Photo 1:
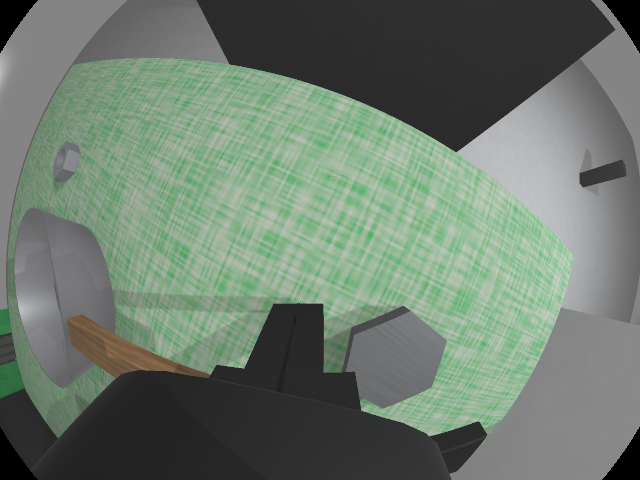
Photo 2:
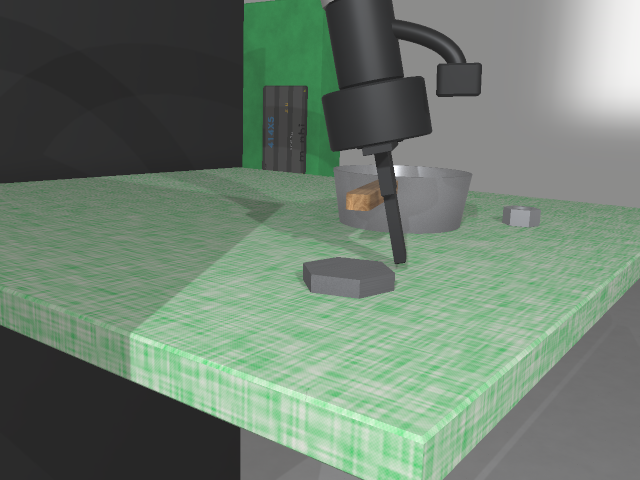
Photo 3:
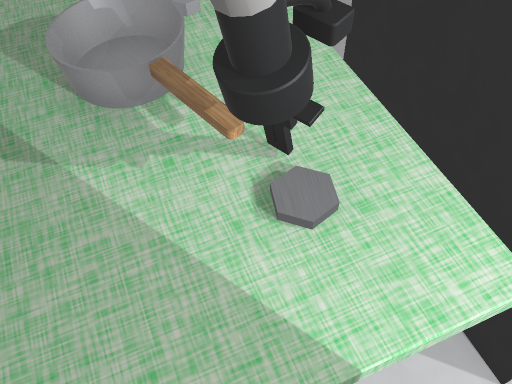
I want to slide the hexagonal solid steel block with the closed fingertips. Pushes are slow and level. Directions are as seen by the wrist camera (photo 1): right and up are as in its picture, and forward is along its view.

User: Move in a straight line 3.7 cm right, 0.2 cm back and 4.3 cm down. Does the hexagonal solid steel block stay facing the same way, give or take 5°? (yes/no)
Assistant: no

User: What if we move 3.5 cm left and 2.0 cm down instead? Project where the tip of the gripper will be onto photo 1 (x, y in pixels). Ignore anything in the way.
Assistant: (243, 337)

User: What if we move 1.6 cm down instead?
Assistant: (299, 334)

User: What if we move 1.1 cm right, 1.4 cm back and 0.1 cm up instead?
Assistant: (318, 315)

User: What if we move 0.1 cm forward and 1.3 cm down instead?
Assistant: (299, 329)
